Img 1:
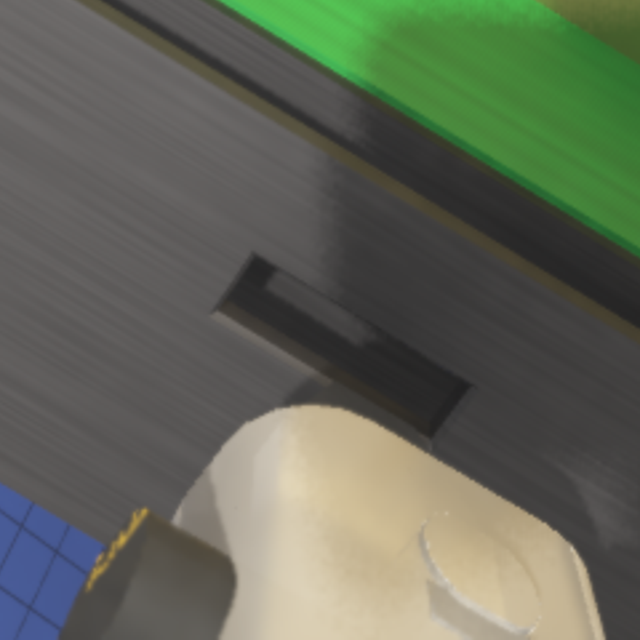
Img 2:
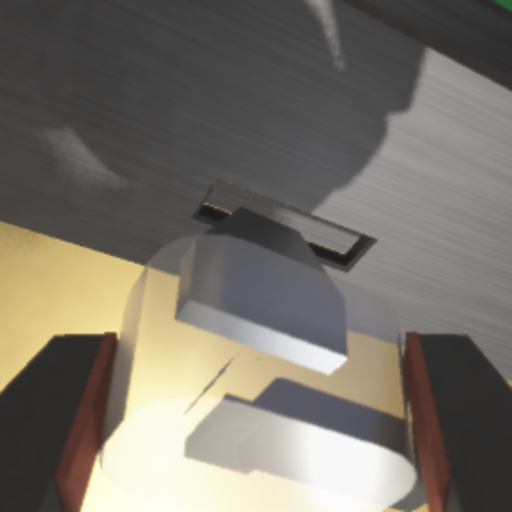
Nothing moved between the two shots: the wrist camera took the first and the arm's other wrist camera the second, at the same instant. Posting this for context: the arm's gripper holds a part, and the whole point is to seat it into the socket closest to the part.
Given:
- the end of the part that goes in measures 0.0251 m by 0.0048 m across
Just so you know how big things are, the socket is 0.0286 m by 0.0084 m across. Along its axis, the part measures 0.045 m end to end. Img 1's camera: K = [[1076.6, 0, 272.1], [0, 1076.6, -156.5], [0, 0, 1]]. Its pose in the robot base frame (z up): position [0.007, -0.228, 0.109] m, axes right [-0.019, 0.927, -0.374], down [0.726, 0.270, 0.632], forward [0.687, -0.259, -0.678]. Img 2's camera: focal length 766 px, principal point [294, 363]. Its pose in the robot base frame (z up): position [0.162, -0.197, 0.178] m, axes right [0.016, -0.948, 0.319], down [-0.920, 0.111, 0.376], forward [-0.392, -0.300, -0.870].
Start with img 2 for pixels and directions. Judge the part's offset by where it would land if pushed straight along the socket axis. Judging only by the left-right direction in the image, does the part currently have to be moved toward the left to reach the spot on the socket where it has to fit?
No

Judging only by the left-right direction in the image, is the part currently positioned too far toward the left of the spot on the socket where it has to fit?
Yes

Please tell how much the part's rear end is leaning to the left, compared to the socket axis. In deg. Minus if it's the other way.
2.1

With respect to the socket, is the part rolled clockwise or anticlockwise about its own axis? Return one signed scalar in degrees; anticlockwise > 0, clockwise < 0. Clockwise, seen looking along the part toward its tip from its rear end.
-1.5

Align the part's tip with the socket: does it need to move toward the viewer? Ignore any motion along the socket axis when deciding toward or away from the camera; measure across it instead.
No

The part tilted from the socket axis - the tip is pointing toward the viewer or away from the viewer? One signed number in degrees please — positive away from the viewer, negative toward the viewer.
2.5

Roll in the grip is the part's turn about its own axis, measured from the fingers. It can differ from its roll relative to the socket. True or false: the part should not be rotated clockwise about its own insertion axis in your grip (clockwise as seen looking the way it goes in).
True

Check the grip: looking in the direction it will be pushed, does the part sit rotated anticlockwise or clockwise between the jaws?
It sits rotated clockwise between the jaws.

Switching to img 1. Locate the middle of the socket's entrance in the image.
[343, 352]

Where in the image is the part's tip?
[369, 410]

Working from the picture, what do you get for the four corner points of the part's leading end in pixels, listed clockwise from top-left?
[335, 380], [414, 427], [403, 440], [324, 393]

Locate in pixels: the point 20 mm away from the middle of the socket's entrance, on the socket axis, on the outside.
[339, 487]

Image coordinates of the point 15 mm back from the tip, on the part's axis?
[375, 523]

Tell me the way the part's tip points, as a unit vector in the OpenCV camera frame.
[0.05, -0.22, 0.97]

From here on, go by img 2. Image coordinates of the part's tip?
[267, 223]

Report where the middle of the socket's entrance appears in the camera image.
[287, 229]

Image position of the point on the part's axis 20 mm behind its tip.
[264, 320]

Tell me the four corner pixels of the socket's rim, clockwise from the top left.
[218, 182], [372, 240], [346, 269], [197, 217]

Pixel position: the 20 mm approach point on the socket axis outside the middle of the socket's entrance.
[291, 326]

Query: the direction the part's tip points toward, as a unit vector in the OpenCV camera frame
[0.00, -0.81, 0.59]

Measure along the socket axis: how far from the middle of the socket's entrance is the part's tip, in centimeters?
0.30 cm

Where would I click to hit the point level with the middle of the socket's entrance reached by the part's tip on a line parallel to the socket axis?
[267, 209]

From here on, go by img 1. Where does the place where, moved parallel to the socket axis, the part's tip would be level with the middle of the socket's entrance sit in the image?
[369, 392]

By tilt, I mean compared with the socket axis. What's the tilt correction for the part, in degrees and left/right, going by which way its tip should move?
2.1° right

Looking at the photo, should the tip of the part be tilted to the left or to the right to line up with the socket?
To the right.
